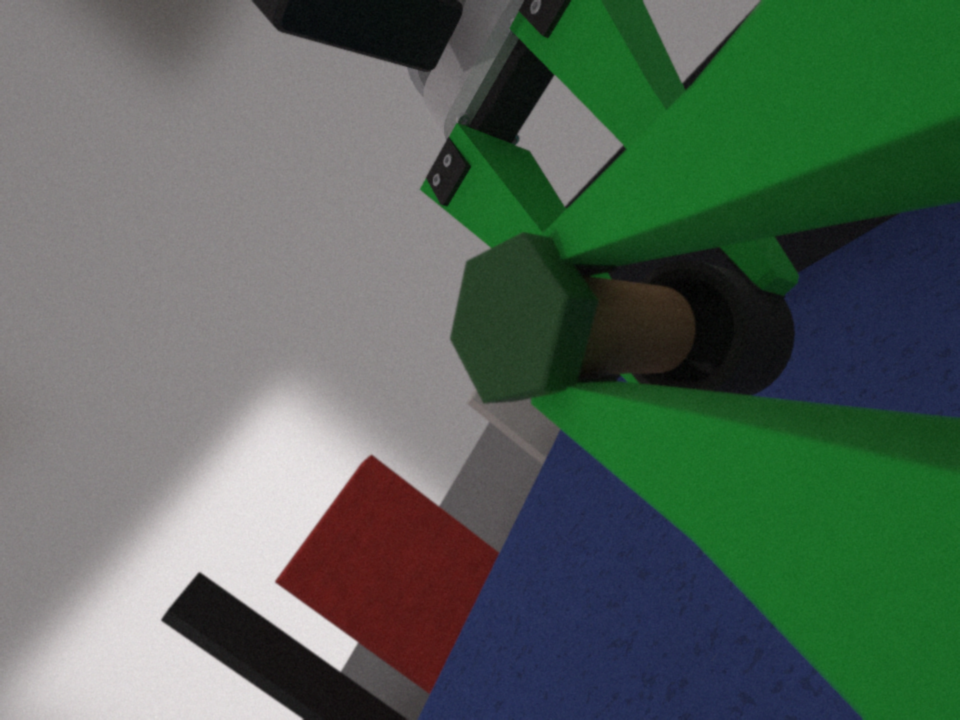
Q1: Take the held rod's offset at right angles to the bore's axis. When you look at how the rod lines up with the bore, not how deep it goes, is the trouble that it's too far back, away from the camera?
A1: Yes
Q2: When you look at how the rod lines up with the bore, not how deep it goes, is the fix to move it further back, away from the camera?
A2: No
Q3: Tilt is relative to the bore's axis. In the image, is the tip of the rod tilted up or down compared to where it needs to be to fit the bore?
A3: up
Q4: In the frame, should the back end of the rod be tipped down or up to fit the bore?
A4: up
